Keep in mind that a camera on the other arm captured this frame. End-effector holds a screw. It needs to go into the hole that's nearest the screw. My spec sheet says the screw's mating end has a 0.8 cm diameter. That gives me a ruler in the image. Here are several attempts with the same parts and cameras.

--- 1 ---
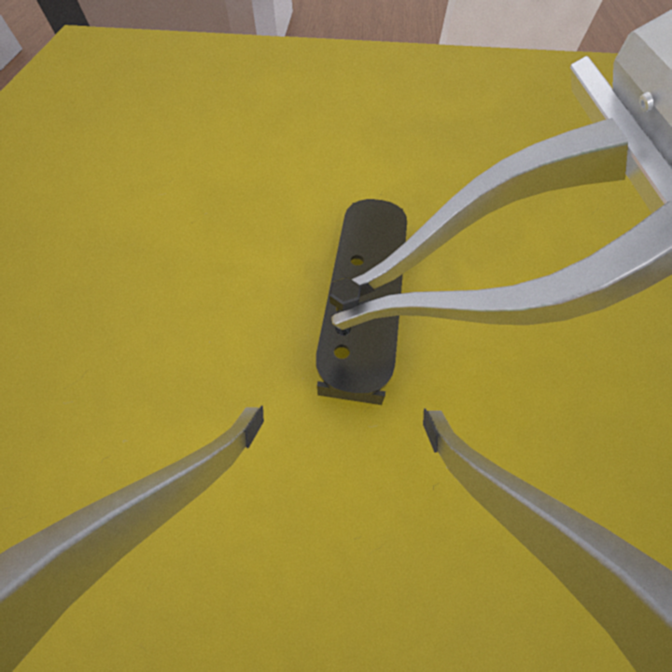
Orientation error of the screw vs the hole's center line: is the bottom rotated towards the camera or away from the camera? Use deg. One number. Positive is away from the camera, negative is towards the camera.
0
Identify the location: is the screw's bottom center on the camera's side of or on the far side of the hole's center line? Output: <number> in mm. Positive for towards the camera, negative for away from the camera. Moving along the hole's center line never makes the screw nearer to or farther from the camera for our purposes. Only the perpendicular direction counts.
0
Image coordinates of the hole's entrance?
[341, 351]

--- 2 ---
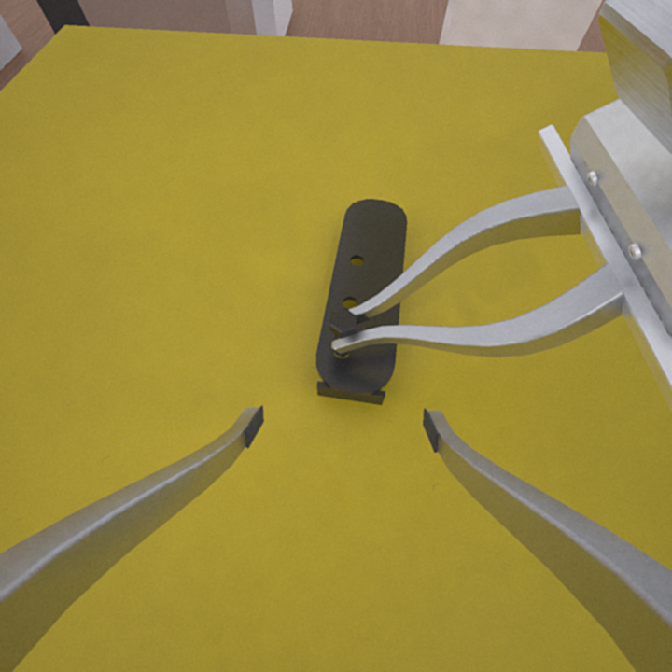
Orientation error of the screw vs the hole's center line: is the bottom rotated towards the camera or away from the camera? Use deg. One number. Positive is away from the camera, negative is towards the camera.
0
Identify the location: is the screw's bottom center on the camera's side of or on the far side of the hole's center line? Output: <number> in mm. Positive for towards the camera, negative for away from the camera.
0
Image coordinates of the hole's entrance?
[341, 351]

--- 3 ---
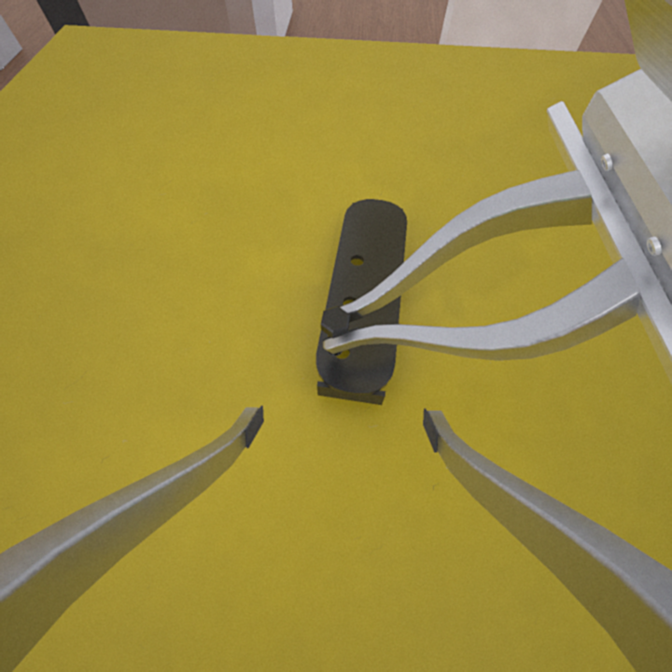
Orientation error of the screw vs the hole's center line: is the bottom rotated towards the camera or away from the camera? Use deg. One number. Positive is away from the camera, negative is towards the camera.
2
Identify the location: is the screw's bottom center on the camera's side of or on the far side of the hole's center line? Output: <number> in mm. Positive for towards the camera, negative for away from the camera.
4
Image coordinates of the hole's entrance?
[341, 351]

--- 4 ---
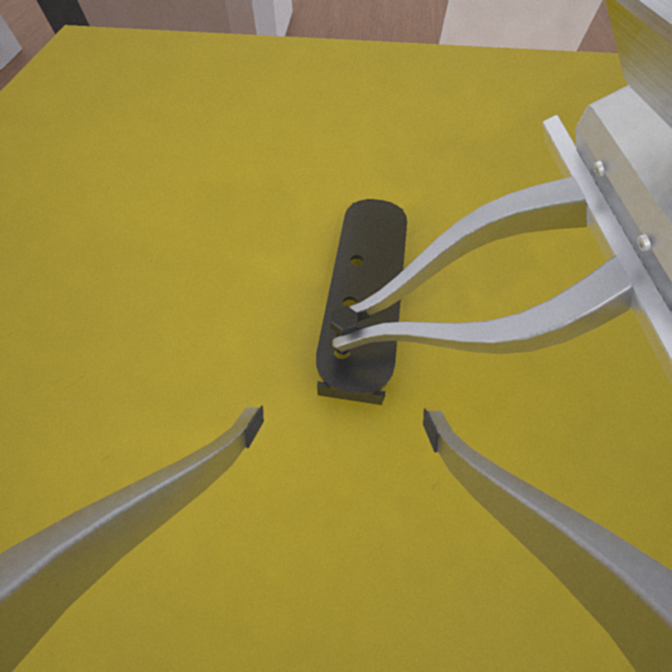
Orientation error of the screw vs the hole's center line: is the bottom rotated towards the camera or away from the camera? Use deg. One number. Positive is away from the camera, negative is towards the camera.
0
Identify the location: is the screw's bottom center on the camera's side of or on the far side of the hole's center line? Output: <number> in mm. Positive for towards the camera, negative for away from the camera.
0
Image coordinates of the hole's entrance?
[341, 351]
